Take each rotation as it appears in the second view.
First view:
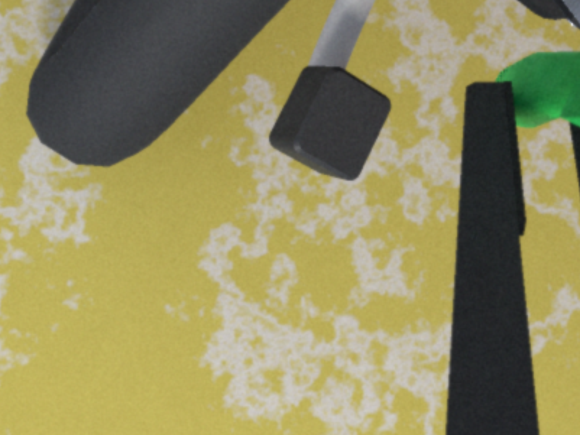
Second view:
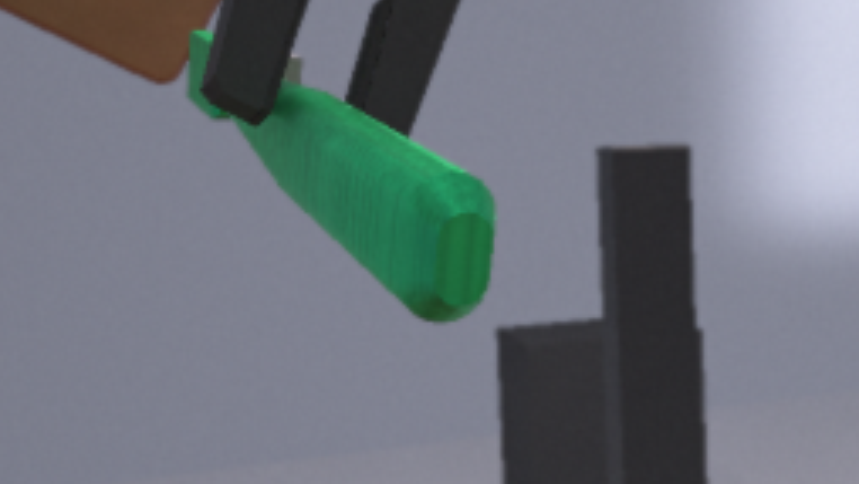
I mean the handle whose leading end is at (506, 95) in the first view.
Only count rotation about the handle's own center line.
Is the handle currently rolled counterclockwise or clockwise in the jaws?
Counterclockwise
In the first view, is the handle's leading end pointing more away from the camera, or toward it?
Away
